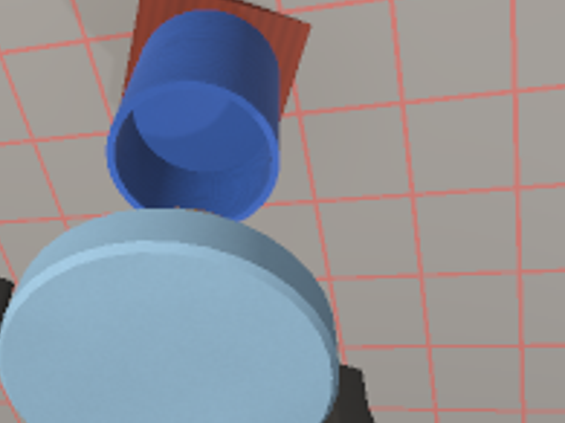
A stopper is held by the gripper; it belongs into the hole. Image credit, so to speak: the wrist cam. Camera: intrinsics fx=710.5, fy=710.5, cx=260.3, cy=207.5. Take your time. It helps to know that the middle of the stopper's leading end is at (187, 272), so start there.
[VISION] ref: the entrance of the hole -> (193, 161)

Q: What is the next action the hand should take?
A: Move the stopper 2.6 mm left and 4.6 mm to the far side. Then slide it straight in.

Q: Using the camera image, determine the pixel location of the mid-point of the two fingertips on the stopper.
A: (171, 340)

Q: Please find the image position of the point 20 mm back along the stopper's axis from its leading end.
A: (171, 360)

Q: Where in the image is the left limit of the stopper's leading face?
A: (109, 258)

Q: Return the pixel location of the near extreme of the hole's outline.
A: (205, 91)

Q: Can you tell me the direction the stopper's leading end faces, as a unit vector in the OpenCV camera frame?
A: [0.02, -0.55, 0.83]

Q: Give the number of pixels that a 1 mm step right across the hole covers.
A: 4.6

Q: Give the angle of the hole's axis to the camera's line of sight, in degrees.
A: 31°

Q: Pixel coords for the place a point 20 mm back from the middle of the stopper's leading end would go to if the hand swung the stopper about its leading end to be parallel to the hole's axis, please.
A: (171, 362)

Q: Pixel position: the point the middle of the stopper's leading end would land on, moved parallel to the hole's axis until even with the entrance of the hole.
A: (208, 145)
